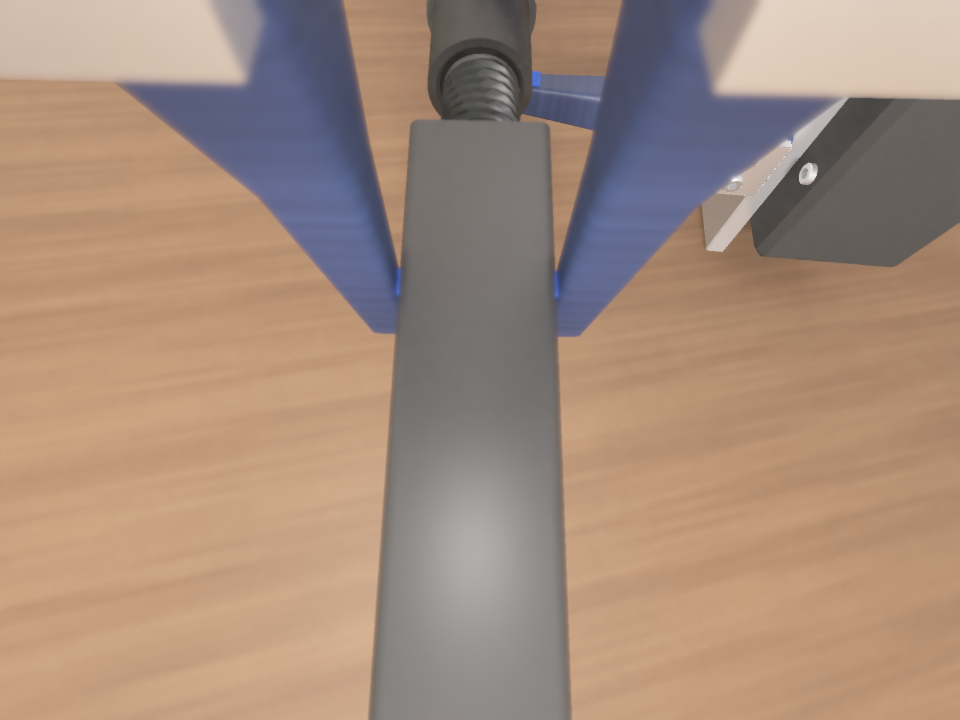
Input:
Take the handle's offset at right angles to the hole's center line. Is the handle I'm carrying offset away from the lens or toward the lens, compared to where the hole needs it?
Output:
It's offset toward the lens.
